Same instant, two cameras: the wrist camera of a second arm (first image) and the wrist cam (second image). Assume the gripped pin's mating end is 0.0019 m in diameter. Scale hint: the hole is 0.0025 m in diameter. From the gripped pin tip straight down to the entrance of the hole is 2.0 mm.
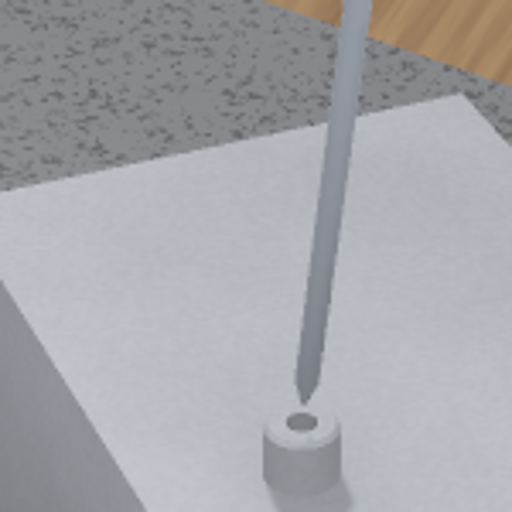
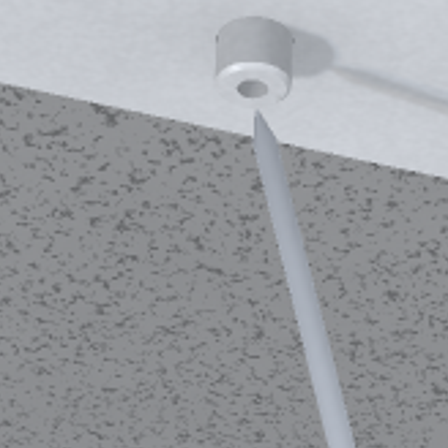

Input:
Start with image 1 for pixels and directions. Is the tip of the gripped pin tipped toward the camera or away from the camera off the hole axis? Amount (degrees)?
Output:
Away, 15°
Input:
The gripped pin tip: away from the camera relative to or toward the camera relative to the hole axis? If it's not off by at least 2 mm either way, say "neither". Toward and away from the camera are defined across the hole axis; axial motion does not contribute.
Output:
neither
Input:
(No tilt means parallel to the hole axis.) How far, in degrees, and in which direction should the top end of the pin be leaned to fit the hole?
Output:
5° to the left
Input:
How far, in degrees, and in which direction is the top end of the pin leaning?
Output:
5° to the right
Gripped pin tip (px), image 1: (303, 404)
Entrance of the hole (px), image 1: (301, 422)
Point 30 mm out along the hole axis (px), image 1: (303, 84)
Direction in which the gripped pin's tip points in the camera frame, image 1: [-0.07, 0.57, 0.82]
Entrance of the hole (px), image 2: (252, 89)
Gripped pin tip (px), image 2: (256, 110)
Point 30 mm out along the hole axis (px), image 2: (239, 427)
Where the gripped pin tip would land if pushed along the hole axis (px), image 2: (257, 90)
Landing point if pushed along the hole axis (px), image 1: (303, 425)
